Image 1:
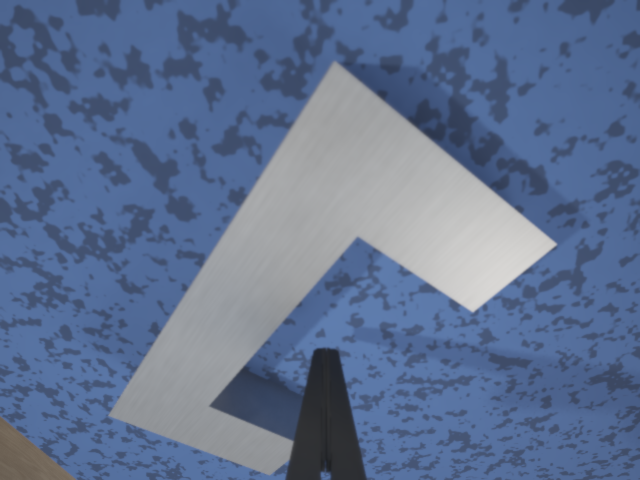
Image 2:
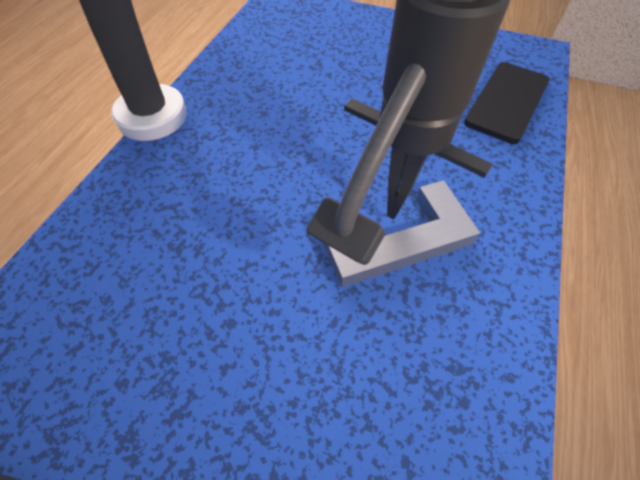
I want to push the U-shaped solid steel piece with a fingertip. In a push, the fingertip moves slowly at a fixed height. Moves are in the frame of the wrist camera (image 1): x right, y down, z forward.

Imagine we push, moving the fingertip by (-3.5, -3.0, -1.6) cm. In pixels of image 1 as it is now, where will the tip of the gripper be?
(215, 275)

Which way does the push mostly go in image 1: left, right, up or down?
left

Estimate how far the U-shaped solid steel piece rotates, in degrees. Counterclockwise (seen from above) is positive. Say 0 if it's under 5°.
0
